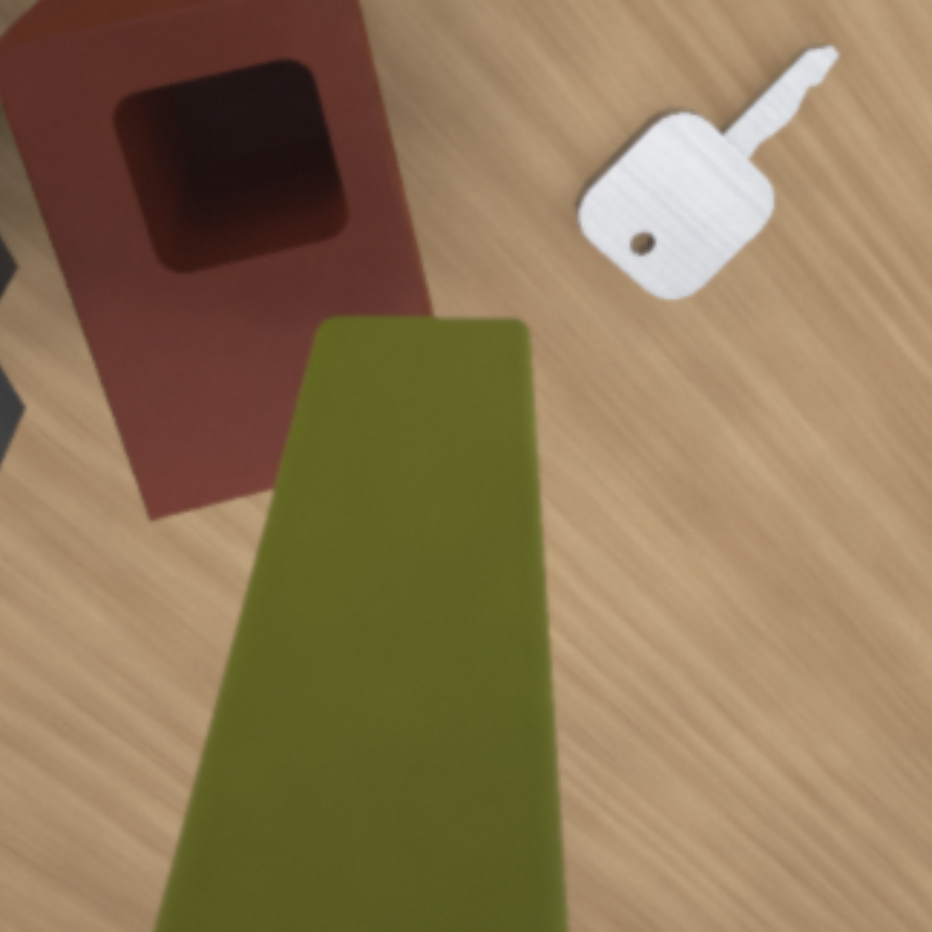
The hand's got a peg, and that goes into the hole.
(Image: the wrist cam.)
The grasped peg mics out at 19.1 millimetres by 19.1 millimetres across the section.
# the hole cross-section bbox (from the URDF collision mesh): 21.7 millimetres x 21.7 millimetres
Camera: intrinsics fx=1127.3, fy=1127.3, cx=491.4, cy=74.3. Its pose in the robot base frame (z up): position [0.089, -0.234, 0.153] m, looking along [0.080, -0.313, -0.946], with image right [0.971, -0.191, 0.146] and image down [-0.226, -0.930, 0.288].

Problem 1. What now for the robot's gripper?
Swing the peg's rear end 8.2° right, pivoting on its leading end. Turn it 11.3° counterclockwise, as seen from its rear end. Move the peg 18.7 mm left and 12.9 mm toward the camera. Then push it straight in.
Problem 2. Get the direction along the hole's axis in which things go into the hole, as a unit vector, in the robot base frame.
[0.00, 0.00, -1.00]
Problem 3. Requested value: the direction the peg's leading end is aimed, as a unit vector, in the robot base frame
[0.15, 0.00, -0.99]
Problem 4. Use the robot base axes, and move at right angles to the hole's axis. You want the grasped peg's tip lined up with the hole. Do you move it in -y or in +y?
+y
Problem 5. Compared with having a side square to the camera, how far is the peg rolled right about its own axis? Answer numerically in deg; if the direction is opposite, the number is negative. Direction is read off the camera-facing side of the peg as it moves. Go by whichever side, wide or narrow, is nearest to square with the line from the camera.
-5.3
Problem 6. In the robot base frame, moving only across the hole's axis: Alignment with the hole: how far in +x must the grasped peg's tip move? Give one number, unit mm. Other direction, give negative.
-15.2
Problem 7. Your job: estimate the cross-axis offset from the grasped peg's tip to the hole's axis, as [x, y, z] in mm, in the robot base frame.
[-15.2, 16.8, 0.0]
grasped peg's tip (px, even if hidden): [425, 401]
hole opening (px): [234, 168]
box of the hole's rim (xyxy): [104, 52, 355, 279]
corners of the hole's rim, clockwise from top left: [104, 99], [308, 52], [355, 233], [163, 279]
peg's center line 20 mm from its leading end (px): [411, 559]
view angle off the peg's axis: 34.8°
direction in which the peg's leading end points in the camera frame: [0.00, -0.32, 0.95]
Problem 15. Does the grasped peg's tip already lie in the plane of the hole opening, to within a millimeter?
no
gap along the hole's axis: 26.7 mm
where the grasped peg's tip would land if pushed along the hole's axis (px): [404, 270]
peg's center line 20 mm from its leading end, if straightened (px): [449, 551]
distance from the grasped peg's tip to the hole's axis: 22.7 mm
